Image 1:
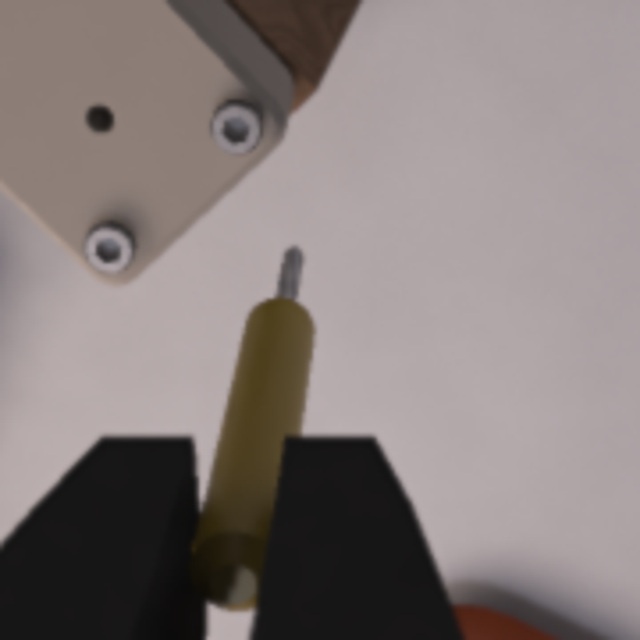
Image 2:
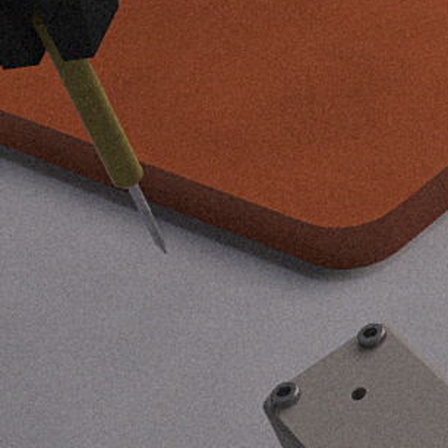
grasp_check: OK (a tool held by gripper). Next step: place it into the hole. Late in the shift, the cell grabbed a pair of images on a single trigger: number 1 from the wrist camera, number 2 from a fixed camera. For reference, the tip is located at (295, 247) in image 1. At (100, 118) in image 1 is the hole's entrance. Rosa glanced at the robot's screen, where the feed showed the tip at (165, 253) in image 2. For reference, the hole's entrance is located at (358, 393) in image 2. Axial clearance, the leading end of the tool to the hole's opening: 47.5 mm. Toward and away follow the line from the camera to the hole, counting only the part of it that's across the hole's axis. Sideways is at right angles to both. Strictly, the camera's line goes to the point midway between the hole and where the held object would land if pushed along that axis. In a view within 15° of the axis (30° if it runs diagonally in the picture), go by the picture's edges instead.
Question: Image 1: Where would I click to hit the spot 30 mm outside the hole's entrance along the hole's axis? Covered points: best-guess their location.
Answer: (57, 195)
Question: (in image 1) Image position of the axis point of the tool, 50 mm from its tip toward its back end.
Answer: (252, 480)
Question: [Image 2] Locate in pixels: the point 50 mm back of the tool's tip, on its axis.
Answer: (74, 68)
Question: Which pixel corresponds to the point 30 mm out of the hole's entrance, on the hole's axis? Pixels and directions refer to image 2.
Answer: (314, 298)
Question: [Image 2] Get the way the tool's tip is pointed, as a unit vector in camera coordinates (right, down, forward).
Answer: [0.23, 0.79, 0.57]
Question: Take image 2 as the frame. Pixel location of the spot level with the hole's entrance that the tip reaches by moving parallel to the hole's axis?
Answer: (243, 406)
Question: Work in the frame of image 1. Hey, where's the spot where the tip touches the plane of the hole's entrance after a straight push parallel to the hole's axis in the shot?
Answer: (317, 115)
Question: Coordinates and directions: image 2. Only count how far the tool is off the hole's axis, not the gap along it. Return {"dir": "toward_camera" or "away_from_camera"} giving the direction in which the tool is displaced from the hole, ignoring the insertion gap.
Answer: {"dir": "away_from_camera"}
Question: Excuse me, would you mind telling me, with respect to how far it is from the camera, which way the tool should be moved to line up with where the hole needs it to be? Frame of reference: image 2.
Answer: Nearer the camera
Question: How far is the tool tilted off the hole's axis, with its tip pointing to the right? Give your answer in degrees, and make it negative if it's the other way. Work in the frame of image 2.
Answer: 0
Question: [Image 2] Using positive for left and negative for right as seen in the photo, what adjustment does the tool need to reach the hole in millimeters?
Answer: -23.4 mm
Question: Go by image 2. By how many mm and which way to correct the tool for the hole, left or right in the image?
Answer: 23.4 mm right
